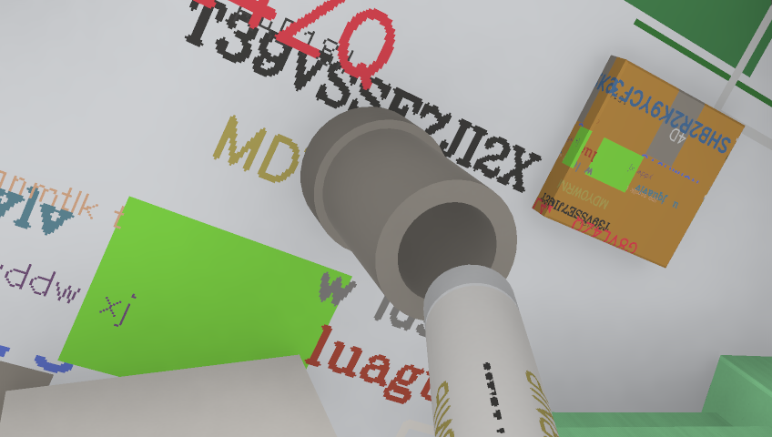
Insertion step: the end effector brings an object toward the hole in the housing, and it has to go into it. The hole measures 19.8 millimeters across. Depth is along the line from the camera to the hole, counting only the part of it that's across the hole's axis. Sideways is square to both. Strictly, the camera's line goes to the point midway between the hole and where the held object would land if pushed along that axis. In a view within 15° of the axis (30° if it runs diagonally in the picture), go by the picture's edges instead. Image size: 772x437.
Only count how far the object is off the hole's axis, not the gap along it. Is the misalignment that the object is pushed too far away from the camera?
Yes

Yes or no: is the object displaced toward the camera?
No

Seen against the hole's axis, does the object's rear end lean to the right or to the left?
left

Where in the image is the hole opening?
(448, 252)

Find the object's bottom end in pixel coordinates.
(469, 304)

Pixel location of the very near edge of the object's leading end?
(444, 276)

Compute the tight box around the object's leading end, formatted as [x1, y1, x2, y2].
[428, 267, 509, 339]

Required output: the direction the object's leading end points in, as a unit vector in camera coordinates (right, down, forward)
[0.00, -0.36, 0.93]

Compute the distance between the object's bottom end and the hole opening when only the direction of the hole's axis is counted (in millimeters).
8.3 mm

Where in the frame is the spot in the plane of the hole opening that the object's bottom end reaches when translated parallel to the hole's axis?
(451, 285)

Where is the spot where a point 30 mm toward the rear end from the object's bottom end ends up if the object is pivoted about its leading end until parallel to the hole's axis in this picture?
(549, 389)
